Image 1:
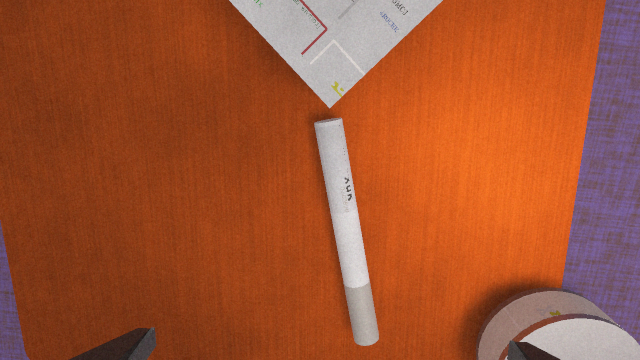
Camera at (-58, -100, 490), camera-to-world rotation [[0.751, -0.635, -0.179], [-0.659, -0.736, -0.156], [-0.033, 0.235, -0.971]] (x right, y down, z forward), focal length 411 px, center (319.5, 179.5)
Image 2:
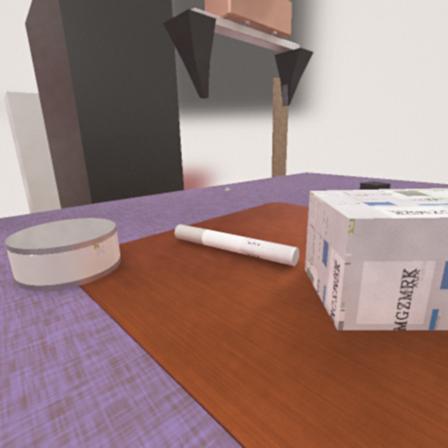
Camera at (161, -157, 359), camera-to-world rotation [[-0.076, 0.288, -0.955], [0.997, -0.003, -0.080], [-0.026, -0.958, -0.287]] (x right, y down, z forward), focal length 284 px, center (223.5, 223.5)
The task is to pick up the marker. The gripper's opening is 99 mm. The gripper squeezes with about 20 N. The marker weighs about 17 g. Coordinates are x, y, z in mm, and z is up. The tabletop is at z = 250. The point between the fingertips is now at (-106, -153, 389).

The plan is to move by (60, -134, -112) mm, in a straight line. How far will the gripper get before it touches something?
All the way
